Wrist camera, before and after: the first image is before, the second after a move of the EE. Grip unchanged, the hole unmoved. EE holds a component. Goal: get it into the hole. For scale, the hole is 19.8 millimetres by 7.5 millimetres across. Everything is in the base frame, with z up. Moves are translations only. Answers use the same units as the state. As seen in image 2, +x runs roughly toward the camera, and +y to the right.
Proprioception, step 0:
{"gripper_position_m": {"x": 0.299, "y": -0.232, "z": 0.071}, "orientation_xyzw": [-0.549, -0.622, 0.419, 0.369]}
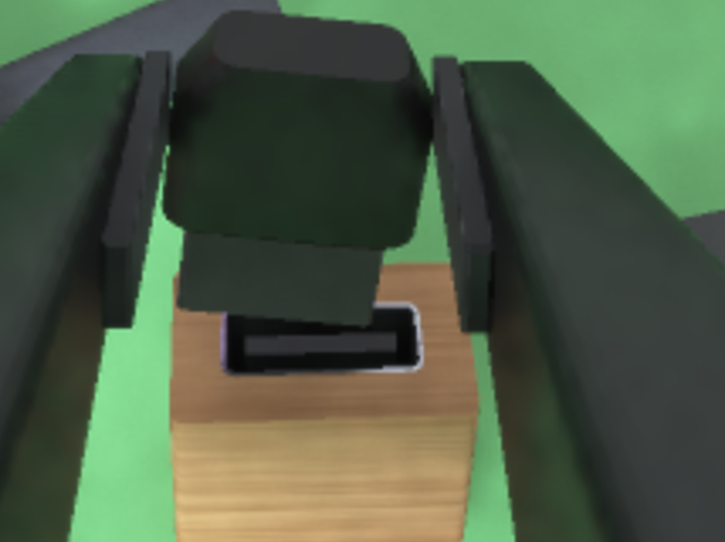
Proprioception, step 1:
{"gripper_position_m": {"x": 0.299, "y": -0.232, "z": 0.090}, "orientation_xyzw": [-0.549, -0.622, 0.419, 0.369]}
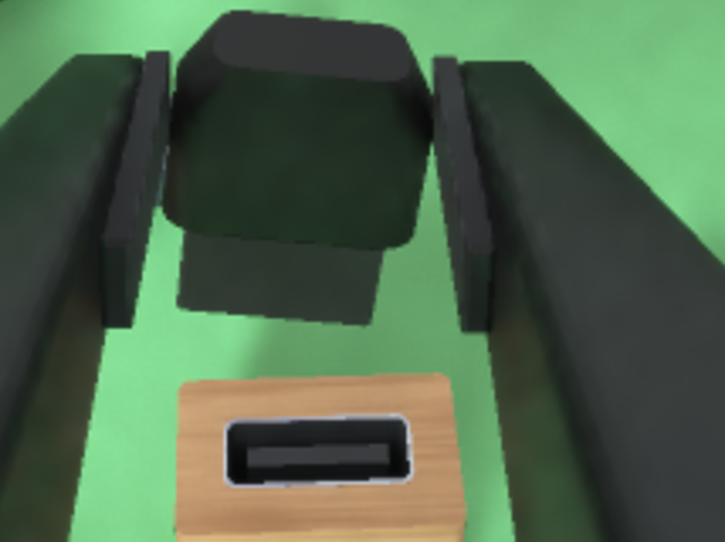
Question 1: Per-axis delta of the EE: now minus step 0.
{"x": 0.000, "y": 0.000, "z": 0.019}
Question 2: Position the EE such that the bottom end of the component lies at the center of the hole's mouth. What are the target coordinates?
{"x": 0.298, "y": -0.227, "z": 0.062}
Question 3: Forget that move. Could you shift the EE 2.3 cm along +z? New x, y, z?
{"x": 0.299, "y": -0.232, "z": 0.113}
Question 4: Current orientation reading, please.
[-0.549, -0.622, 0.419, 0.369]
